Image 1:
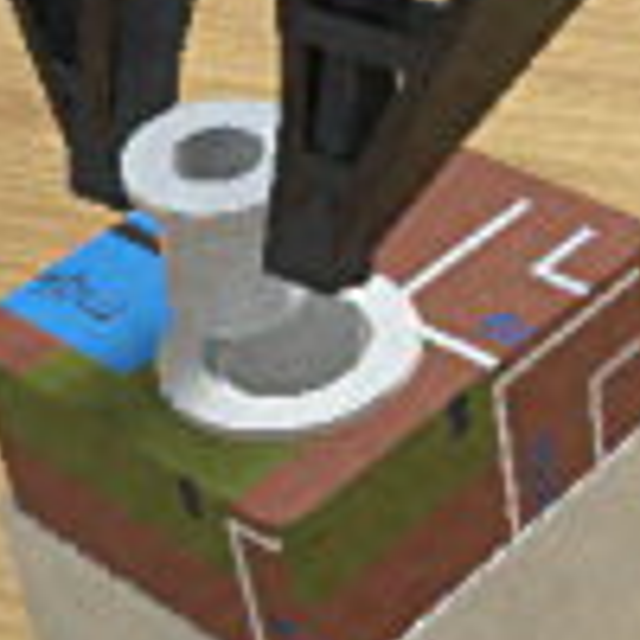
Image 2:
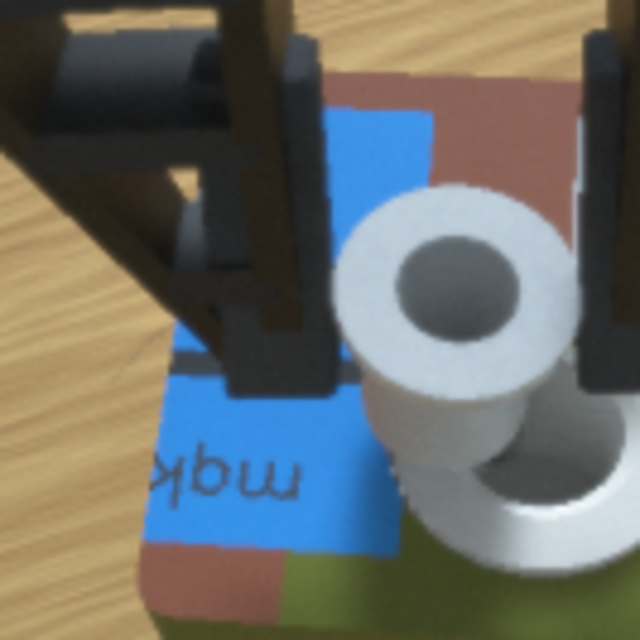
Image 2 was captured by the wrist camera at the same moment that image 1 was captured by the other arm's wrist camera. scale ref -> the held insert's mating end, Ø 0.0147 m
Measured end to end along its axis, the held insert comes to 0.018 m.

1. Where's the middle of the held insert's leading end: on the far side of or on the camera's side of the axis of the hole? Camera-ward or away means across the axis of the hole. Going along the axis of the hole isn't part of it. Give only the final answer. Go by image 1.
Far side
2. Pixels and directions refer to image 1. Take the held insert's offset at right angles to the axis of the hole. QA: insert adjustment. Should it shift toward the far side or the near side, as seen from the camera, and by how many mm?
Near side, 8 mm
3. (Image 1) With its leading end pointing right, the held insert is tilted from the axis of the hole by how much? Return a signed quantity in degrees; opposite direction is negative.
-3
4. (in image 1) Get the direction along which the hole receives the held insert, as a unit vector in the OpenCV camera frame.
[0.01, 0.81, 0.59]
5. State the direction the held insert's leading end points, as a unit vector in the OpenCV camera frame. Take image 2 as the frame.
[-0.02, 0.47, 0.88]
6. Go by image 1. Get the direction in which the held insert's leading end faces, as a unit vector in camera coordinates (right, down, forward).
[-0.05, 0.78, 0.62]
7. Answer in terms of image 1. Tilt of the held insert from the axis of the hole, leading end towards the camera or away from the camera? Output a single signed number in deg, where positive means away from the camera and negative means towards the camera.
4
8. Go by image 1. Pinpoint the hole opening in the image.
(287,342)
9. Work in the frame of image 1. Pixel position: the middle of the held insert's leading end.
(236,293)
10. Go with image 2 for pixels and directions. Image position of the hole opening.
(543,422)
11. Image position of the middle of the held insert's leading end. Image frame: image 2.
(444,395)
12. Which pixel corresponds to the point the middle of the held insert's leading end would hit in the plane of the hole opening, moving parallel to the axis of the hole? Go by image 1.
(238,306)
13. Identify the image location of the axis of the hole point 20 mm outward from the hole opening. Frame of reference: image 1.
(257,184)
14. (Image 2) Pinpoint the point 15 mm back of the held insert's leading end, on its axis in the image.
(455,309)
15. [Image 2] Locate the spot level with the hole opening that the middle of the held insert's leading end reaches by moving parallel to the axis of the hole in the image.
(444,404)
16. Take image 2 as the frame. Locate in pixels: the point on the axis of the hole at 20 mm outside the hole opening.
(552,308)
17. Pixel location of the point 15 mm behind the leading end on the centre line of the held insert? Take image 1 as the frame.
(220,180)
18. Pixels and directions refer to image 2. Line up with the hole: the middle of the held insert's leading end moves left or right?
Right
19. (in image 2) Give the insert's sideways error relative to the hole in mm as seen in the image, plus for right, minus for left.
-9 mm
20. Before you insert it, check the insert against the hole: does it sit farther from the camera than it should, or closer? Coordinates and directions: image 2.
Farther
